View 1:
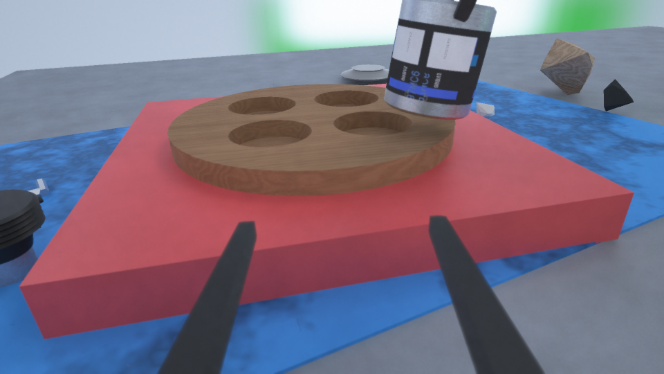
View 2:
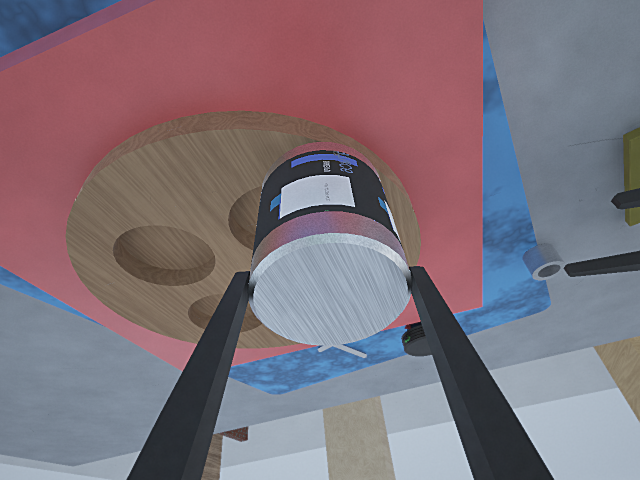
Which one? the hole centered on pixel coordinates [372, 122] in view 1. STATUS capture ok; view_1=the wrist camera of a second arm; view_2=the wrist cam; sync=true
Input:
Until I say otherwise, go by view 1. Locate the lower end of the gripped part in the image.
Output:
(425,108)
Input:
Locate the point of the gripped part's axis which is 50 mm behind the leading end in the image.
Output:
(443,25)
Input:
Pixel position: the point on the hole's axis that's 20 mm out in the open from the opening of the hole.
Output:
(373,94)
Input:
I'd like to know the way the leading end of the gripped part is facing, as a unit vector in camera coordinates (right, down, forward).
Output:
[-0.13, 0.90, 0.42]
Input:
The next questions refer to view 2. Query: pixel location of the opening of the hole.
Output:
(280,223)
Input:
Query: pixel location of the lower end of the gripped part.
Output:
(321,195)
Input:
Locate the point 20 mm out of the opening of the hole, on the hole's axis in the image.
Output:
(281,250)
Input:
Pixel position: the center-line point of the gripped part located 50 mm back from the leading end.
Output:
(328,272)
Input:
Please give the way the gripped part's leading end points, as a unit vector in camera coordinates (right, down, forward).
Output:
[-0.05, -0.64, 0.76]
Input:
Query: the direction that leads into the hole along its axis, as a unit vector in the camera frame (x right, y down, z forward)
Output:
[-0.09, -0.75, 0.66]
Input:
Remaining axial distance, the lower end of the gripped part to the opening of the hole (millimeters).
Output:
16.5 mm
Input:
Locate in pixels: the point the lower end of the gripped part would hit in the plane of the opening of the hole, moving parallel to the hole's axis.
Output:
(318,172)
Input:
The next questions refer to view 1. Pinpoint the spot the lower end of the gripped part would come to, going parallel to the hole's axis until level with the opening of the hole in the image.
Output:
(423,132)
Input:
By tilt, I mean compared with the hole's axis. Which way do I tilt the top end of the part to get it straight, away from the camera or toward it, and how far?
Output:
Toward the camera, 3 degrees
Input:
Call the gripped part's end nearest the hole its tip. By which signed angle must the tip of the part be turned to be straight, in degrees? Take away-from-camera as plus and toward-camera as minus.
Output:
+3°
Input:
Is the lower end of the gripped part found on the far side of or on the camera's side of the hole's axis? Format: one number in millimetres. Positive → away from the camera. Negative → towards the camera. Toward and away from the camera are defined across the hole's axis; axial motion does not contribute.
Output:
-19.1
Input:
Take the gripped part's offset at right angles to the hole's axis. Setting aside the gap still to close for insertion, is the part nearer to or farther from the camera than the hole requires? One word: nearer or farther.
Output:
nearer
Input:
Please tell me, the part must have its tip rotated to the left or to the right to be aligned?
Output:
To the right.
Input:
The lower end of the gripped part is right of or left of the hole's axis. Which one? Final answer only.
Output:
right
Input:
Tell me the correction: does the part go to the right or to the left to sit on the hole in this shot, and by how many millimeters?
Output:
To the left, 34.9 millimeters
